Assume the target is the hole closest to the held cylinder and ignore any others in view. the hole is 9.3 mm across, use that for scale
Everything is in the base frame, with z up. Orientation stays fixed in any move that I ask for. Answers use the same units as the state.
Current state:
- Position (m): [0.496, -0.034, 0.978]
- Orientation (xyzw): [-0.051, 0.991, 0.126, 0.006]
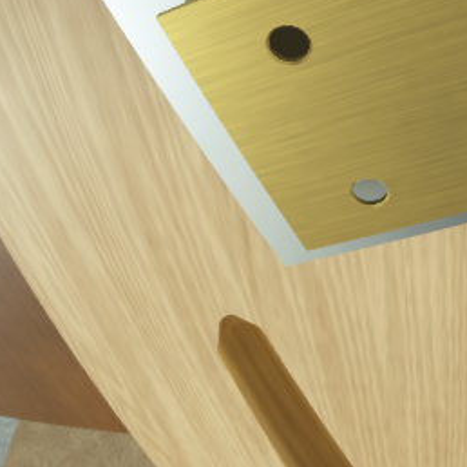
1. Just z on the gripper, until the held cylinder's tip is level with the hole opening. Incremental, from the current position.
[0.000, 0.000, -0.073]
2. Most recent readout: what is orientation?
[-0.051, 0.991, 0.126, 0.006]
